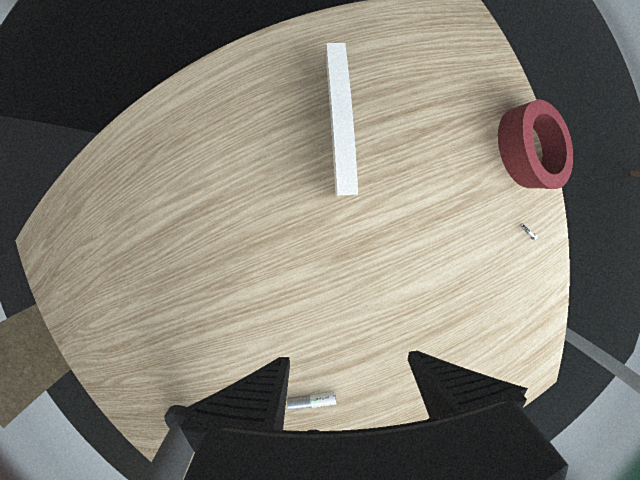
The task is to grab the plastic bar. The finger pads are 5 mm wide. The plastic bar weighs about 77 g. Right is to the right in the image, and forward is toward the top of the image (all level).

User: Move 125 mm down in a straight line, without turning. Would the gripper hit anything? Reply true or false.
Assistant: false
